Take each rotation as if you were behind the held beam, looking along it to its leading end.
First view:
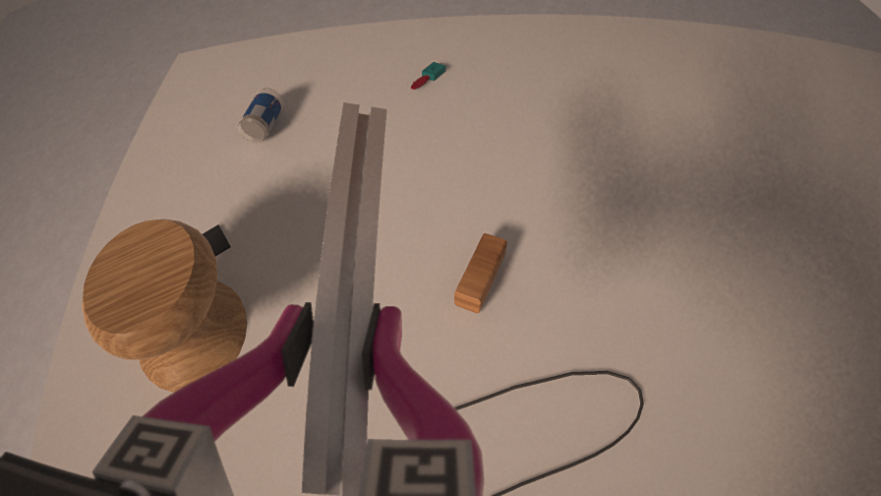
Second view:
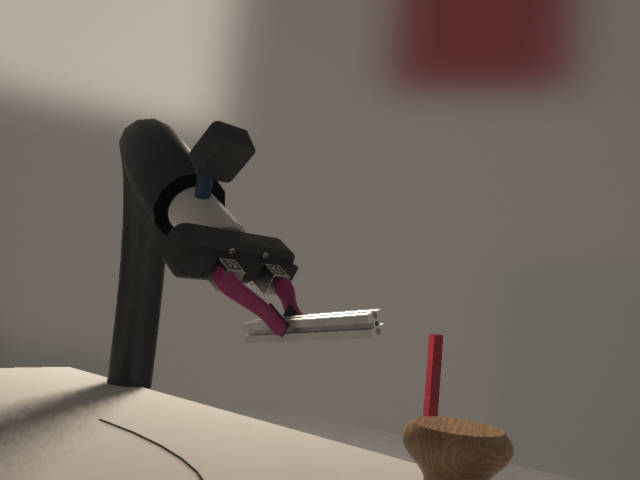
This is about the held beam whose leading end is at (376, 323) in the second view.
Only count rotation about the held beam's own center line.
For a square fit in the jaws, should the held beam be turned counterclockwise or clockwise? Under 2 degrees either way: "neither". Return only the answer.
Counterclockwise
